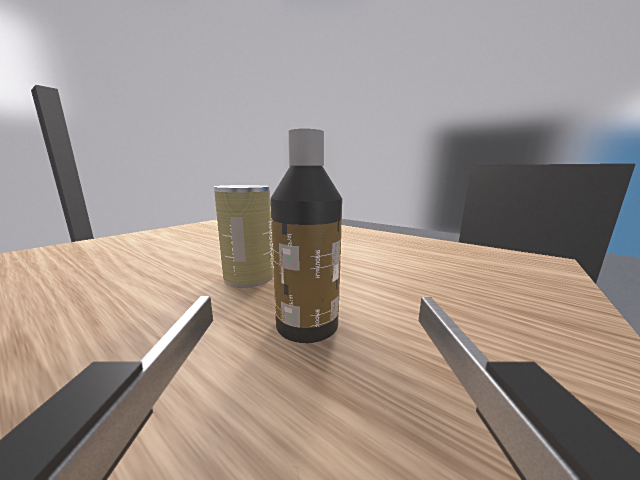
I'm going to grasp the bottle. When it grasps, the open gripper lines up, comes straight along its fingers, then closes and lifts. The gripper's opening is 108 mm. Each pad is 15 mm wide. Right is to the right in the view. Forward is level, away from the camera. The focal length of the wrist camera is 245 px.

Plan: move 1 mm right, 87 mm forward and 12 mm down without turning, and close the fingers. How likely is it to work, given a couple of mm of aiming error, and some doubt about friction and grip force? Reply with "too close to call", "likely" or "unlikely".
likely

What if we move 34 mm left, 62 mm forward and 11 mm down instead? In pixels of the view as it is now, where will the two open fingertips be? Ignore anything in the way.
[203, 278] and [342, 279]

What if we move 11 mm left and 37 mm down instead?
[199, 367] and [392, 367]

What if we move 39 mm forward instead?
[237, 278] and [397, 279]

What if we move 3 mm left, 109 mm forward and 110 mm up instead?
[250, 120] and [380, 122]

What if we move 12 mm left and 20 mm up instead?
[183, 271] and [400, 272]

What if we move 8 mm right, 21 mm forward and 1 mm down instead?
[239, 292] and [418, 292]

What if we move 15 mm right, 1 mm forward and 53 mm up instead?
[233, 207] and [463, 208]
